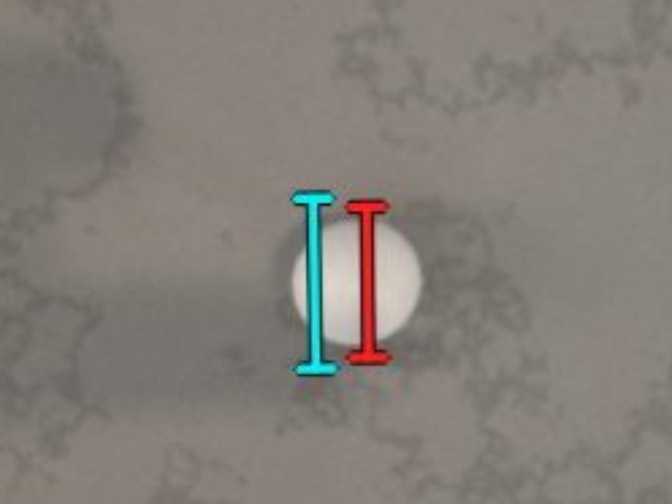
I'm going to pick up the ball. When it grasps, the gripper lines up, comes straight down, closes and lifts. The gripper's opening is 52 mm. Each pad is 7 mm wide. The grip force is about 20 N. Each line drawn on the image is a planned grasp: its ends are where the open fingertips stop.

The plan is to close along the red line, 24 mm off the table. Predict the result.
It's held firmly, and lifts cleanly.
